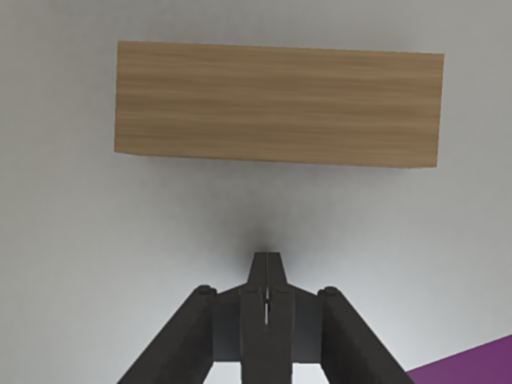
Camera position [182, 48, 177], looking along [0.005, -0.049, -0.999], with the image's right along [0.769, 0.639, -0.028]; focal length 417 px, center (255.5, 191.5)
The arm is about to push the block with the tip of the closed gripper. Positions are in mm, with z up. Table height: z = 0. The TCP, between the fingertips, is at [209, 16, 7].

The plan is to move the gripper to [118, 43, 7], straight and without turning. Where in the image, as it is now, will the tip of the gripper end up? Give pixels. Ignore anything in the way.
[137, 83]

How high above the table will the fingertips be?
7 mm

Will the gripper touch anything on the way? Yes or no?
Yes
